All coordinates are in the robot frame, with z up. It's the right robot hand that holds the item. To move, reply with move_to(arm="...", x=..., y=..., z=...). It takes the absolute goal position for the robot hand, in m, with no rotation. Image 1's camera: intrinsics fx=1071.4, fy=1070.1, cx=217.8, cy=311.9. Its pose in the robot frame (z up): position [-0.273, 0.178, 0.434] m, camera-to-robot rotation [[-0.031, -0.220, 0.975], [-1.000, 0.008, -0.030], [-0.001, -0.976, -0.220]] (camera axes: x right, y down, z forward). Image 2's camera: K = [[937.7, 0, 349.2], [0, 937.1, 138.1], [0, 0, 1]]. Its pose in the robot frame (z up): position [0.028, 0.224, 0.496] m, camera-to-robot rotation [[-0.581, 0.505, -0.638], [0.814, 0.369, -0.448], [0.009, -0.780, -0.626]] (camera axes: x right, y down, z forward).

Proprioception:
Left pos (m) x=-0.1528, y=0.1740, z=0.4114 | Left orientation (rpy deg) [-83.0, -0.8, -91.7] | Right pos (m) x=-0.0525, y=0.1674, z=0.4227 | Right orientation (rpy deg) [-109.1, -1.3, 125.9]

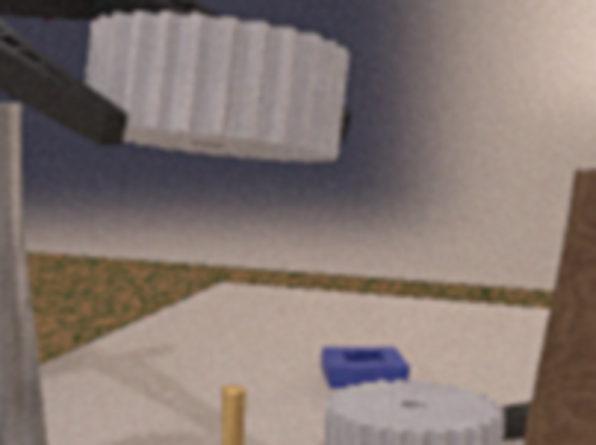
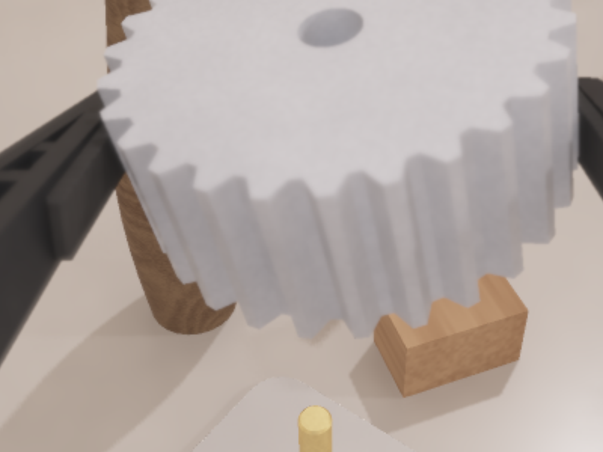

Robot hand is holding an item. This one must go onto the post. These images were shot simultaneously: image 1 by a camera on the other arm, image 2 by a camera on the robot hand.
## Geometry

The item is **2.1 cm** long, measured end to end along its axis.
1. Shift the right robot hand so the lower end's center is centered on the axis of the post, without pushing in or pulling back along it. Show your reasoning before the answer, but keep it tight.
Now at x=-0.0525, y=0.1674, z=0.4227
Move by x=0.0039, y=-0.0054, z=0.0000
x: -0.0525 + 0.0039 = -0.0486
y: 0.1674 - 0.0054 = 0.1620
z: 0.4227 + 0.0000 = 0.4227
Final answer: move_to(arm="right", x=-0.0486, y=0.1620, z=0.4227)

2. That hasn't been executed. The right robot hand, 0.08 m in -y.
move_to(arm="right", x=-0.0525, y=0.0874, z=0.4227)
